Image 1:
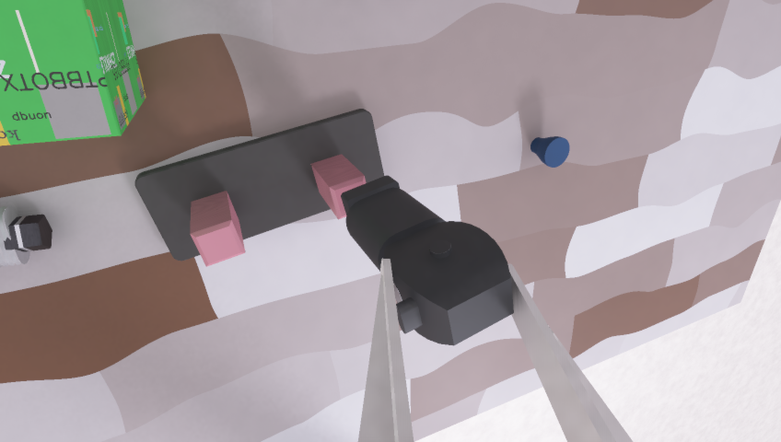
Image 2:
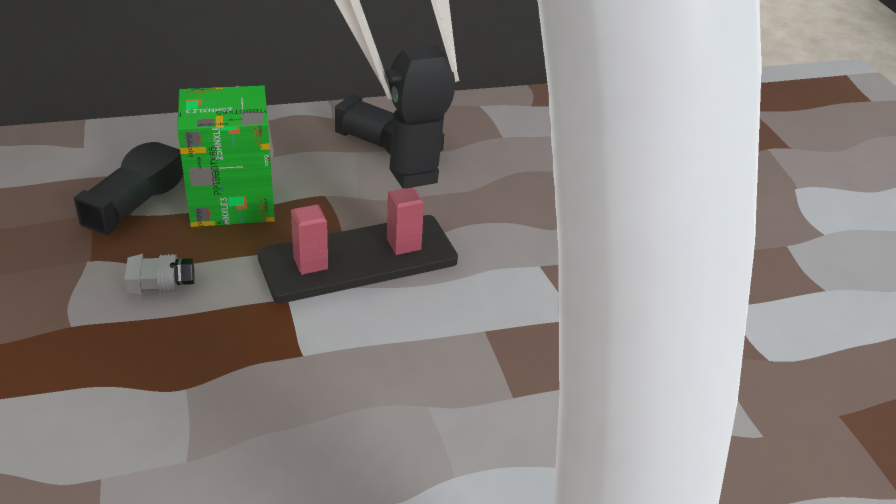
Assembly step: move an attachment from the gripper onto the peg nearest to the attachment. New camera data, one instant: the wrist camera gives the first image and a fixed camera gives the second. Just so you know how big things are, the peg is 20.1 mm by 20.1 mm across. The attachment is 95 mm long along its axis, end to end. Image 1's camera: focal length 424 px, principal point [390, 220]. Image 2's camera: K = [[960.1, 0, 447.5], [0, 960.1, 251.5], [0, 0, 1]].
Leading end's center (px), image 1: [371, 207]
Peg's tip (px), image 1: [352, 198]
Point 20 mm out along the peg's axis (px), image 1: [364, 213]
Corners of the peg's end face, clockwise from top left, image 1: [334, 190], [362, 180], [369, 207], [341, 216]
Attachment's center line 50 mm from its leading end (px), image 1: [417, 250]
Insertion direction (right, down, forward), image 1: [-0.38, -0.40, 0.83]
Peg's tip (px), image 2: [405, 195]
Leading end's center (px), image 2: [413, 175]
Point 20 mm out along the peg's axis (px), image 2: [406, 172]
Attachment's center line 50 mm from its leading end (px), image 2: [419, 114]
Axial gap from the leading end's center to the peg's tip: 16.1 mm
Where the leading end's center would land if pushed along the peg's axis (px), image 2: [412, 194]
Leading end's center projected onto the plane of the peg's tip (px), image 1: [361, 196]
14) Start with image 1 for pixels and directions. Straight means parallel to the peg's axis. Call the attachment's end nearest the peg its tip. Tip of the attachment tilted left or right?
Left
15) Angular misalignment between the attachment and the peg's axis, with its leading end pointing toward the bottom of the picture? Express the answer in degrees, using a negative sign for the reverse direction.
0
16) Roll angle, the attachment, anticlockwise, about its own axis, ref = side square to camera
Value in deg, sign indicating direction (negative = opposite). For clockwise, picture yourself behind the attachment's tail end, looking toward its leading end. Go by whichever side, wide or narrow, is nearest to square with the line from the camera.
-28
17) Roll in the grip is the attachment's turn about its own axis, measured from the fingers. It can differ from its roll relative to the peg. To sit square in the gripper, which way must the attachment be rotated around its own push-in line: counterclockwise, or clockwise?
It must be rotated clockwise, by 19 degrees.
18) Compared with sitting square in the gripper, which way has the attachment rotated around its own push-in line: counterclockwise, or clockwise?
It has rotated counterclockwise, by 19 degrees.
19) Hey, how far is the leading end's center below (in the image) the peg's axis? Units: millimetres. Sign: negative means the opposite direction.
-0.9
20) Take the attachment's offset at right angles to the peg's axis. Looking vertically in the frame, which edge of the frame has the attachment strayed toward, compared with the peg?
The top edge
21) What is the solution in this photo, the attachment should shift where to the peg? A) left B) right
A
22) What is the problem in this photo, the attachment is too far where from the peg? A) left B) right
B
